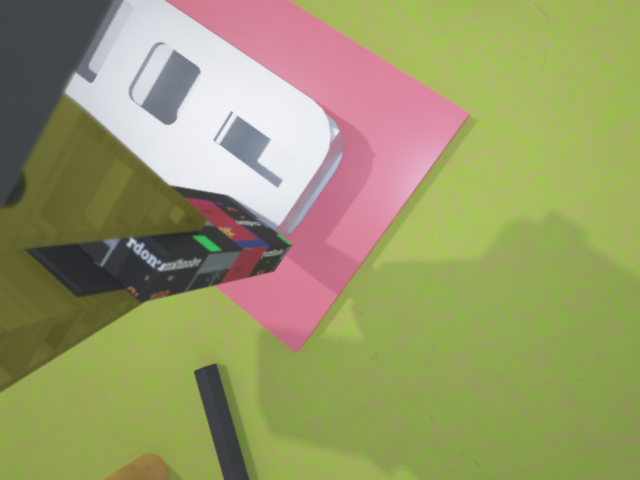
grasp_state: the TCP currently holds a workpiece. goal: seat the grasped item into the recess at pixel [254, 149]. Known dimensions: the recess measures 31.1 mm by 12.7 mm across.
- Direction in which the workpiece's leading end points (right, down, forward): [0.26, -0.02, 0.96]
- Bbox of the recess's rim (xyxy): [212, 110, 297, 188]
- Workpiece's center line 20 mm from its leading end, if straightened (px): (225, 232)
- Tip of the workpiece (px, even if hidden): (251, 232)
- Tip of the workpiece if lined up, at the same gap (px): (253, 148)
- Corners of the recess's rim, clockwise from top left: (231, 110), (297, 158), (277, 188), (212, 140)
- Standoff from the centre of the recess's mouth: 0.2 mm
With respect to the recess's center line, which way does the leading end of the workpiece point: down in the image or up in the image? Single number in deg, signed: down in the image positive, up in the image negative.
0
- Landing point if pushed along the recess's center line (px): (252, 232)
